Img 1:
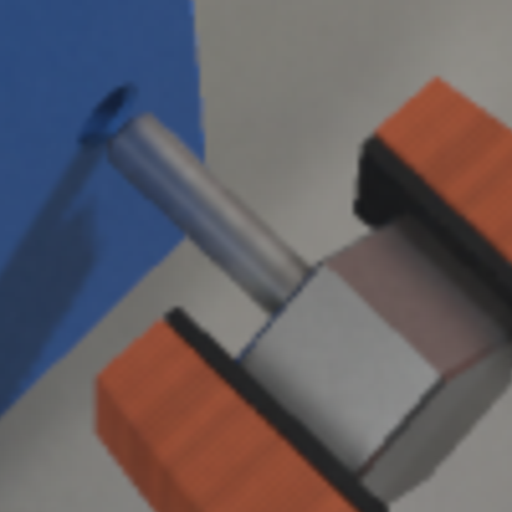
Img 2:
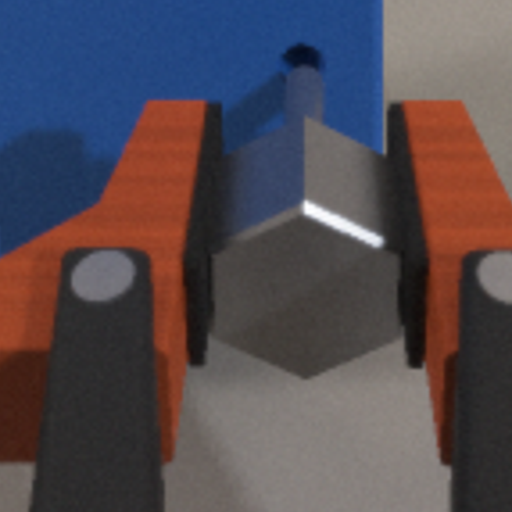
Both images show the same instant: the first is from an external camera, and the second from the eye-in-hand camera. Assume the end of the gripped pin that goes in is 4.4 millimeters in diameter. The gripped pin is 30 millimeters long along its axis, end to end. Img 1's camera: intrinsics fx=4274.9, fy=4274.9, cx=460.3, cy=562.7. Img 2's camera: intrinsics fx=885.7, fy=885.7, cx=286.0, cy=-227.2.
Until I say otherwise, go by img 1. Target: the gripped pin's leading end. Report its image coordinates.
(126, 134)
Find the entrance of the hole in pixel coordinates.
(107, 117)
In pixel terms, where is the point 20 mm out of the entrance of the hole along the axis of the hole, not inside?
(321, 299)
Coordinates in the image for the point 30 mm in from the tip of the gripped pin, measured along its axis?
(434, 430)
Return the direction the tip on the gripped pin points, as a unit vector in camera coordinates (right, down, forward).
[-0.71, -0.68, 0.18]
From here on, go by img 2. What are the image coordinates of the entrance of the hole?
(300, 66)
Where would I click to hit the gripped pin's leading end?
(304, 80)
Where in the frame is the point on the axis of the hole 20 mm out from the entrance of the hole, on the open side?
(310, 180)
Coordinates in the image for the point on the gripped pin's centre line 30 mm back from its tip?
(305, 296)
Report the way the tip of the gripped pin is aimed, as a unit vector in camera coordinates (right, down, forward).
[0.02, -0.28, 0.96]
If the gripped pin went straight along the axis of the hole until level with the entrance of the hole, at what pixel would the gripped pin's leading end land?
(303, 73)
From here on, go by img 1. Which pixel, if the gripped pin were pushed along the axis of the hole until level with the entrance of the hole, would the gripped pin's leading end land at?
(111, 121)
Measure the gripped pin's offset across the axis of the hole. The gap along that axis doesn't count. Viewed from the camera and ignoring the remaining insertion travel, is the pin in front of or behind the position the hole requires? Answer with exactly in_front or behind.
behind
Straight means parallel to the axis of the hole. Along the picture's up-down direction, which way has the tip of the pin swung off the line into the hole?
Upward
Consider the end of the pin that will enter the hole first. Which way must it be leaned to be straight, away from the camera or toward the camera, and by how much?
Away from the camera, 2°
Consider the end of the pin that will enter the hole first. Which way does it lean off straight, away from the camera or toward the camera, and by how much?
Toward the camera, 2°
